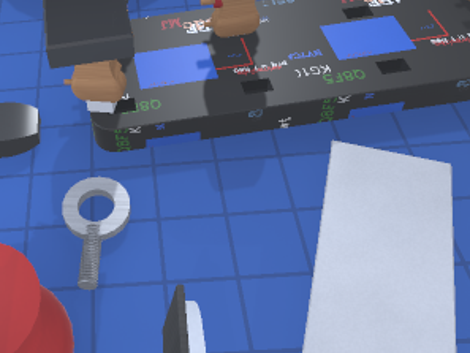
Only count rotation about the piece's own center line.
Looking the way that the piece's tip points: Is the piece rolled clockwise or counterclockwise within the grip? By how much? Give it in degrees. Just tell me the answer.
20° clockwise

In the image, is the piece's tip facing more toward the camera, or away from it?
Away

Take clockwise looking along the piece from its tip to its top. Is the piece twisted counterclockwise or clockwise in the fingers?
Counterclockwise

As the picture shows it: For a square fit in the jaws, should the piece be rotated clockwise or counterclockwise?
Counterclockwise
